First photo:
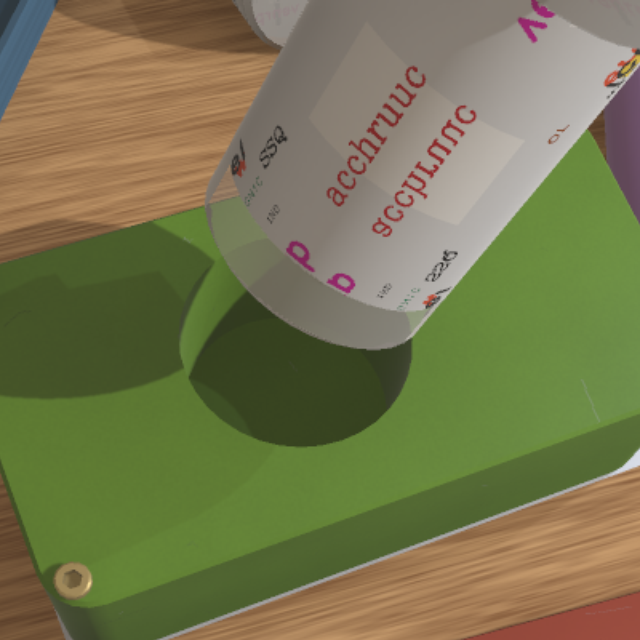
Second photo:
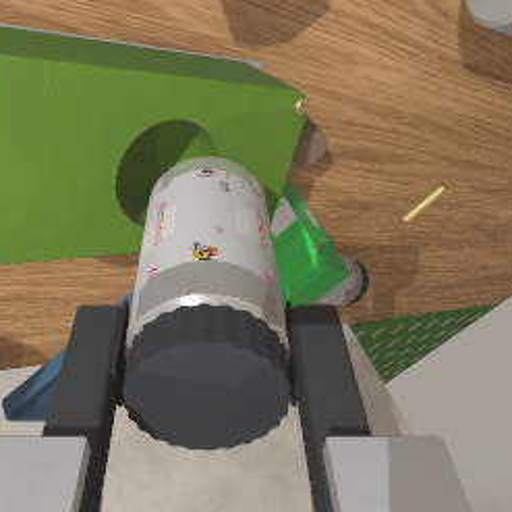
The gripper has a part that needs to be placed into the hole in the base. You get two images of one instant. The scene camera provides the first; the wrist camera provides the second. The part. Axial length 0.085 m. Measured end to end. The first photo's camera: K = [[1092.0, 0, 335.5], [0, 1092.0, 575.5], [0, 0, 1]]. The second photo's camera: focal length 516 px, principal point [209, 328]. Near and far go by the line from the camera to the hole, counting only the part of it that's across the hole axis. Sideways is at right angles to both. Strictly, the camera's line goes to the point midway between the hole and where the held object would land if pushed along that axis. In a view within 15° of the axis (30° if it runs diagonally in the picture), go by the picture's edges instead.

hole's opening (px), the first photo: [296, 338]
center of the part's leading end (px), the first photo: [314, 259]
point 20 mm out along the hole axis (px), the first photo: [305, 282]
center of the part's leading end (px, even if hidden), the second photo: [207, 210]
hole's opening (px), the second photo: [169, 178]
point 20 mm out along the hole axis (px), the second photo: [194, 201]
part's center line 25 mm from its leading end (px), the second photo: [207, 251]
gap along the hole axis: 29 mm
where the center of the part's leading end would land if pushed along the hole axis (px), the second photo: [170, 174]
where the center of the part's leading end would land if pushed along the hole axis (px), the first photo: [300, 345]

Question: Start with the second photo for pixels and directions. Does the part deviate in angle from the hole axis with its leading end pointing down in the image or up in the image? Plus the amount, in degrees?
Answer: 22 deg up

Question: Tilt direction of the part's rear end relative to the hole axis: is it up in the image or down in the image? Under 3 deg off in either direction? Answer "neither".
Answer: down

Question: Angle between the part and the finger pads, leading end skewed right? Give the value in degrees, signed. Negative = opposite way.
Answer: 0

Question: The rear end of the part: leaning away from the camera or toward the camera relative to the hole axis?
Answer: toward

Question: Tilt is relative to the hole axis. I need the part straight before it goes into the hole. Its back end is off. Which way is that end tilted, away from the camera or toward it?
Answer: Toward the camera.

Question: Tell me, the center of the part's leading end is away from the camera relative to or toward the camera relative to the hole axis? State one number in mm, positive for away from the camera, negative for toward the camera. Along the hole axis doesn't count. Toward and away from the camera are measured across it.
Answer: -1

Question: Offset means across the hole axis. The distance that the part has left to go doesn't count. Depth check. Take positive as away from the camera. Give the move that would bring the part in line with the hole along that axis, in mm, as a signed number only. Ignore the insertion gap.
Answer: +1

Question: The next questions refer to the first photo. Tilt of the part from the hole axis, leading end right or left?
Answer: left

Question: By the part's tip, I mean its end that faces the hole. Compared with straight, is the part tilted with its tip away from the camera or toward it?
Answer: It's tilted with its tip toward the camera.
